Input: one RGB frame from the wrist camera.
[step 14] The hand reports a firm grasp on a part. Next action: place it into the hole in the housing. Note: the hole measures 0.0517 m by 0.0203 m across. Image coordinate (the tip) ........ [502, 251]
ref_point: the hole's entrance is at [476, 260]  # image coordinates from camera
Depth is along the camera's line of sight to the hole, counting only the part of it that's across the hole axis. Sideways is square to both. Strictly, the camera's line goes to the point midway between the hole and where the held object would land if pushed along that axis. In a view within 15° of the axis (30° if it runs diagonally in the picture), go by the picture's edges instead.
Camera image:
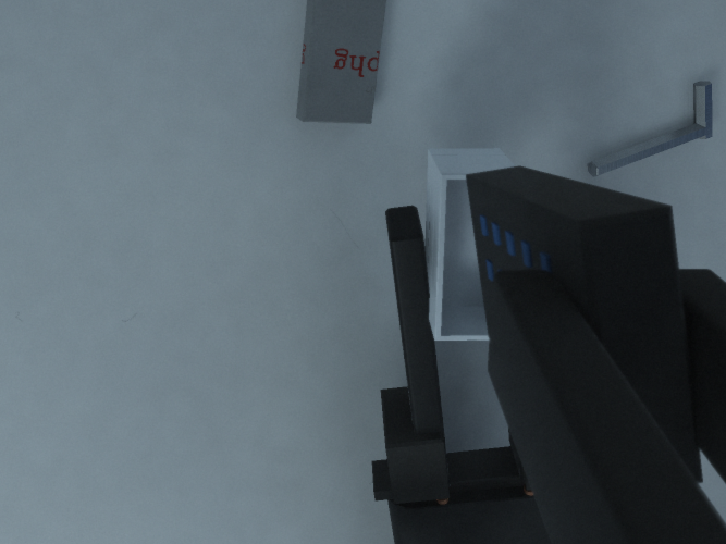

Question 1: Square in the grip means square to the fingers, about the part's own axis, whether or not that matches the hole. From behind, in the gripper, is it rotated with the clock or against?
against
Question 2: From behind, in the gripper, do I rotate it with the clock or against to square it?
with
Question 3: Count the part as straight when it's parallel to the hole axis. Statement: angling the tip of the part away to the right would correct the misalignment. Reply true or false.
true
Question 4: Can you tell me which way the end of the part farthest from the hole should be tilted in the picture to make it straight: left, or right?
Left
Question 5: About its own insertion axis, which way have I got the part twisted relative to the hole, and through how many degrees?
Counterclockwise, through 8.3 degrees.
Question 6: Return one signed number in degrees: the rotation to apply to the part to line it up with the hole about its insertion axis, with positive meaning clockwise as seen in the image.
8.3
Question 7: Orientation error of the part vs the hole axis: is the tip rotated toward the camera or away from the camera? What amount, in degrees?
away, 9.2°
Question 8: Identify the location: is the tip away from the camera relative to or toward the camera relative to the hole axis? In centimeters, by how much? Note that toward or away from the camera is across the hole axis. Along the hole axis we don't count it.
toward, 0.67 cm
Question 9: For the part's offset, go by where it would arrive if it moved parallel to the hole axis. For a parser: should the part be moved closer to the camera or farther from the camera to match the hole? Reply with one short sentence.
It should be moved farther from the camera.
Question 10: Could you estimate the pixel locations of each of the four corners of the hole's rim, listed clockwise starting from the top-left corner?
[446, 179], [515, 179], [504, 335], [440, 335]
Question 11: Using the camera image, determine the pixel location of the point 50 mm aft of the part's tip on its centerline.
[567, 299]
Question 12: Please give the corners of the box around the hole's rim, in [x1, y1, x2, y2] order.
[440, 179, 515, 335]
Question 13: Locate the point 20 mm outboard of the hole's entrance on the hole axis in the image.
[490, 289]
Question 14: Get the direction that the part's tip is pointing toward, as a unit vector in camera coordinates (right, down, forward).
[-0.03, -0.09, 1.00]
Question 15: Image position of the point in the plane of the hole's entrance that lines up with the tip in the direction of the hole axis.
[490, 230]
